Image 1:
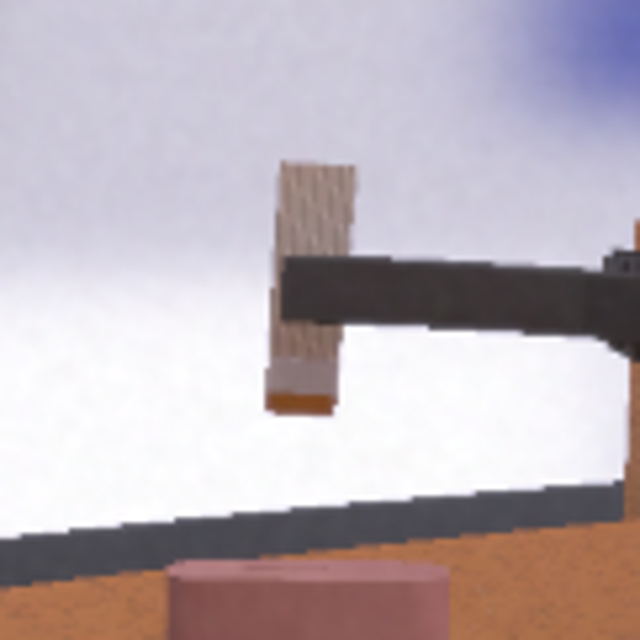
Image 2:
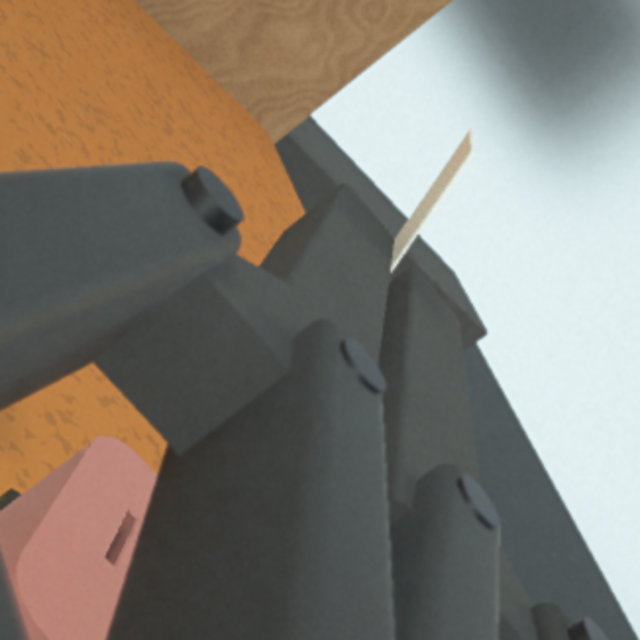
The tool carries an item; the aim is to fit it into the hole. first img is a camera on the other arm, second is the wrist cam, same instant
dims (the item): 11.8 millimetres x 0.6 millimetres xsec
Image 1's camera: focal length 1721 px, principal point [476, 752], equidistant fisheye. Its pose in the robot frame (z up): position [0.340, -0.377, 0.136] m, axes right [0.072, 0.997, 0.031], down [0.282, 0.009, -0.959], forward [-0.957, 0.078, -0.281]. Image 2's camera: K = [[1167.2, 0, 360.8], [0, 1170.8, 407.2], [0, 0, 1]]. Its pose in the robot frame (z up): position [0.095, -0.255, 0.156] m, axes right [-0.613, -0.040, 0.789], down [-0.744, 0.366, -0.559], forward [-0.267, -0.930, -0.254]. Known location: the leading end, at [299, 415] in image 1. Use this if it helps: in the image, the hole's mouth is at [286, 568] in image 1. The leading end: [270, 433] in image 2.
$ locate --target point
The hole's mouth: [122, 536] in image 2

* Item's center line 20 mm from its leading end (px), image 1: [308, 299]
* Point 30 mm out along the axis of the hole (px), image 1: [288, 384]
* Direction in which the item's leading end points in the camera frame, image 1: [-0.11, 0.81, 0.57]
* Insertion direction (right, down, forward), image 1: [-0.03, 0.96, 0.28]
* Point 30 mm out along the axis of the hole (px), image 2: [305, 404]
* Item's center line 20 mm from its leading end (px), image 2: [360, 303]
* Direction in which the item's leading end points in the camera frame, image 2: [-0.54, 0.75, 0.38]
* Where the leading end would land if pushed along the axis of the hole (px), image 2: [118, 543]
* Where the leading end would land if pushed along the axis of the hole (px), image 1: [297, 568]
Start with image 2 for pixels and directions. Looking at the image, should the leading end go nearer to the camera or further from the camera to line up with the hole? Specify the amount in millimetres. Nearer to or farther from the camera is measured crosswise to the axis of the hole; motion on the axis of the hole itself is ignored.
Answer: 2 mm further
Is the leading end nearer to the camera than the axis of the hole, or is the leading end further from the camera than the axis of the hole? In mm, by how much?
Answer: 2 mm nearer
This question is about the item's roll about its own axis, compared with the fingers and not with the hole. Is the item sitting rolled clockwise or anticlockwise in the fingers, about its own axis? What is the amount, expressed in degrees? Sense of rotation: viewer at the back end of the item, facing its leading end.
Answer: 1 degree anticlockwise
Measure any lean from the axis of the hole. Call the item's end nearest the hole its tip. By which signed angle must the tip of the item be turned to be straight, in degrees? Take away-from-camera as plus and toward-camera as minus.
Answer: -8°
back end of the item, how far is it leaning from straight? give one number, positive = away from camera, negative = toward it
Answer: -8°
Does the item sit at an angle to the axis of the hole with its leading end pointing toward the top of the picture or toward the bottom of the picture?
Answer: Down
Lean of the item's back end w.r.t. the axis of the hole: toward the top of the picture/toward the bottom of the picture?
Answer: Up
